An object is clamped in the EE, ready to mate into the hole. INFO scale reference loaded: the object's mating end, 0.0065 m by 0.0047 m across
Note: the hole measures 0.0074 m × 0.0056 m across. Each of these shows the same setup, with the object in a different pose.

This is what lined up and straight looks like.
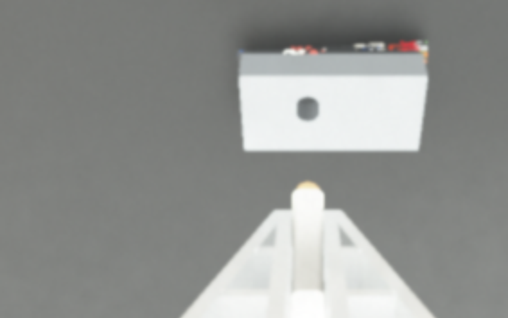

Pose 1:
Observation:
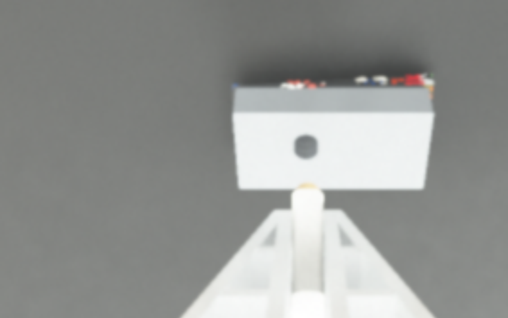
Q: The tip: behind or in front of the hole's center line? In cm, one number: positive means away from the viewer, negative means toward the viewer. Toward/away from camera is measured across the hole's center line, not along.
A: 0.00

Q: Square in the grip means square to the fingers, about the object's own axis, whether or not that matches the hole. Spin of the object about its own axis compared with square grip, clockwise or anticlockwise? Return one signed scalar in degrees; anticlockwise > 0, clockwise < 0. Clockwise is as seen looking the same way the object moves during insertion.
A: 0

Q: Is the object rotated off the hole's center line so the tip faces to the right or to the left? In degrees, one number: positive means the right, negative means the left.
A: 0

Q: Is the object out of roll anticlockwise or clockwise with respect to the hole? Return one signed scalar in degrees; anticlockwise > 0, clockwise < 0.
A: 0

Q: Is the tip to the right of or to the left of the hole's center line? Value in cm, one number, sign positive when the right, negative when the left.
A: 0.03
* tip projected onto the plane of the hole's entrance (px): [307, 147]

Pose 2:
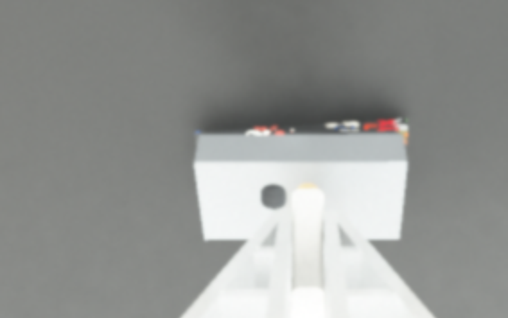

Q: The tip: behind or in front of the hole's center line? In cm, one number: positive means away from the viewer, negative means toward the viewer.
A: -0.11

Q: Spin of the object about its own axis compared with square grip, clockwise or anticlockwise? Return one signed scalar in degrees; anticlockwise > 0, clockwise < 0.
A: 0

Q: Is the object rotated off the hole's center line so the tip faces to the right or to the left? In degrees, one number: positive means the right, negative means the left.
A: 0

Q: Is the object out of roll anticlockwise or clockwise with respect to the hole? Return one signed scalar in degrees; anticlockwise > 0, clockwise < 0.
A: 0

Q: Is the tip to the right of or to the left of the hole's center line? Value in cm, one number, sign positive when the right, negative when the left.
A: 0.72
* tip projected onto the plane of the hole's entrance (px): [307, 193]

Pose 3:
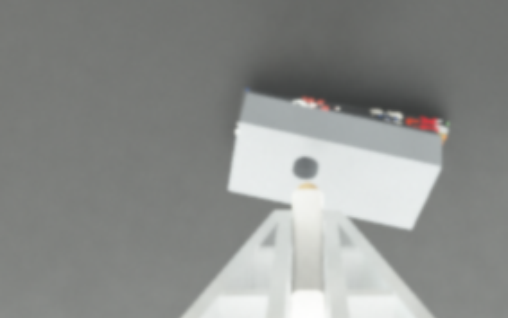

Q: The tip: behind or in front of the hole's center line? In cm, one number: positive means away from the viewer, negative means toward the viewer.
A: -0.05

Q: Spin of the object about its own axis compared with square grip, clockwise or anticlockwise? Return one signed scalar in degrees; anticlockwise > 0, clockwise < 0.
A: 0

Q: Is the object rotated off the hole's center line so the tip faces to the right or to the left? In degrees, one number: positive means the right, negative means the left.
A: -6

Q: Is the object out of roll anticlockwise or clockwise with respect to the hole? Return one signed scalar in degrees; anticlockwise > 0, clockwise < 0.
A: 11

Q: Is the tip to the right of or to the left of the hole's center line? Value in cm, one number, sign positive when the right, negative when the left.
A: 0.13
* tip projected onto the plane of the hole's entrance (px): [311, 167]

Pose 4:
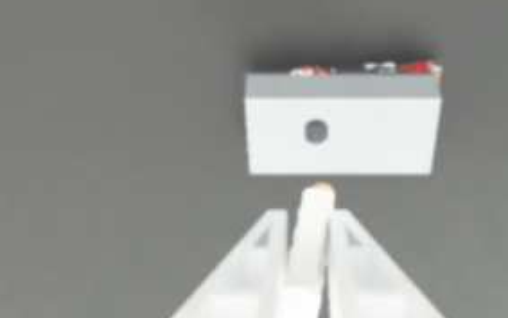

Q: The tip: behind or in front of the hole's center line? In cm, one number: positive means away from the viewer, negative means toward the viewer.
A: 0.05

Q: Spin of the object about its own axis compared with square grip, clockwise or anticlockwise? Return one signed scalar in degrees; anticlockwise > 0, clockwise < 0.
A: -1

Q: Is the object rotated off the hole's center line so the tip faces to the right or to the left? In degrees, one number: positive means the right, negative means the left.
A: 9

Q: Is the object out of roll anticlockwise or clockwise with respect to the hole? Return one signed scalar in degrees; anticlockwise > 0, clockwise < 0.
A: -1

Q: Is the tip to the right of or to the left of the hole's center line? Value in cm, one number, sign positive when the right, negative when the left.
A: 0.12
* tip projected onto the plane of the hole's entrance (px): [321, 133]
